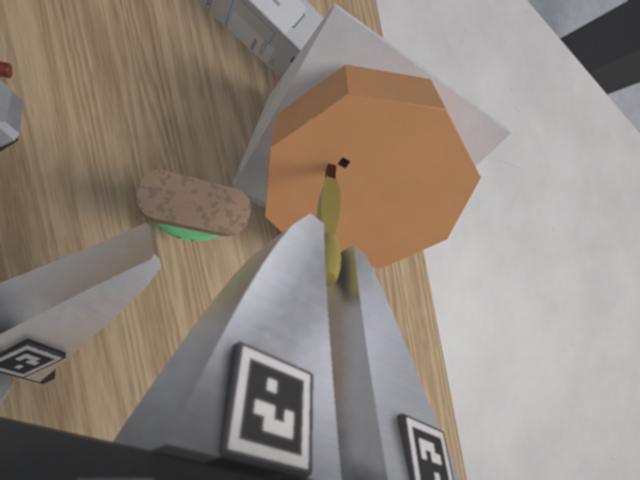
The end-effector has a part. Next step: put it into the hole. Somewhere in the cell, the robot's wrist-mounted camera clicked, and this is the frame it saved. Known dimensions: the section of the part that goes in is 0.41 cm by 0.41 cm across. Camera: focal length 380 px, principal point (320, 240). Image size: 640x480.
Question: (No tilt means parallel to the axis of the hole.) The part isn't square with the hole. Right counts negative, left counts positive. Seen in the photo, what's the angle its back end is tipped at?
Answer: 2°
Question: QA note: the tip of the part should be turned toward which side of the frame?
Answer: Left
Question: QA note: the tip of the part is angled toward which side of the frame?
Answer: Right
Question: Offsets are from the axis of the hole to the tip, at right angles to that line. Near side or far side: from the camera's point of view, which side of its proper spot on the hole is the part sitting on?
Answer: Far side
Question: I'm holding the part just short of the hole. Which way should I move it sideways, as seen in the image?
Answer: Right.
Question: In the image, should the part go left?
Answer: No
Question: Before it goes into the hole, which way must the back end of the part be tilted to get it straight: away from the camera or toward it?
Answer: The back end must be tilted 9° away from the camera.
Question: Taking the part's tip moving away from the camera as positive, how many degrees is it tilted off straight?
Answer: 9°
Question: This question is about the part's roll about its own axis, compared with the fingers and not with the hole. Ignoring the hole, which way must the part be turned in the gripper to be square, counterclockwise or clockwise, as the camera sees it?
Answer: It must be turned clockwise in the gripper.
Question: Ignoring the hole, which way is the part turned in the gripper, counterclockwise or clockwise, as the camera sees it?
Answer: It's turned counterclockwise in the gripper.
